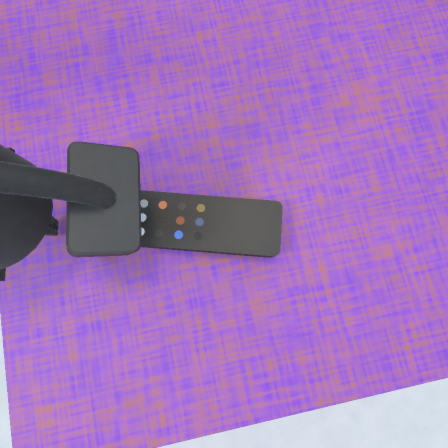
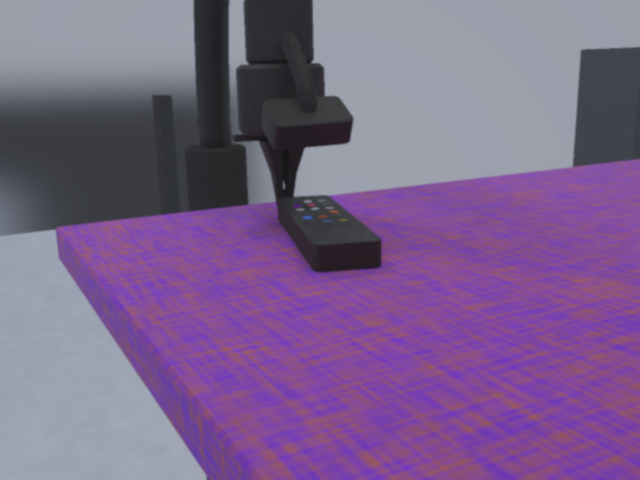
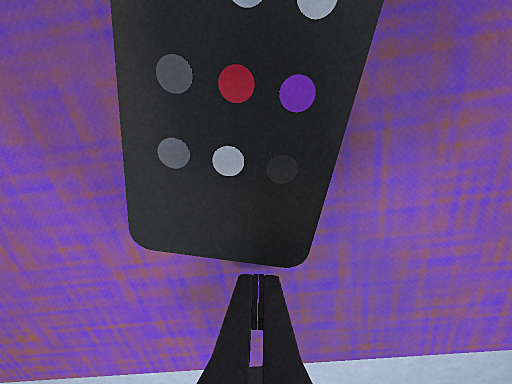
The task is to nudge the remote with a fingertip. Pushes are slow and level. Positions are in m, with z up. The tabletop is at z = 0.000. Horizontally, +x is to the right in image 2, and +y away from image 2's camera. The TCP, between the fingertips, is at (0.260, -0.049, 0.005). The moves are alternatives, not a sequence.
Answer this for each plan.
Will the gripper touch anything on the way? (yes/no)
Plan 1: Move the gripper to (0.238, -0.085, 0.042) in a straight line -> no
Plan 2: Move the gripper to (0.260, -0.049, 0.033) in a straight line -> no
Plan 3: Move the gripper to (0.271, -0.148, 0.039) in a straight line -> yes
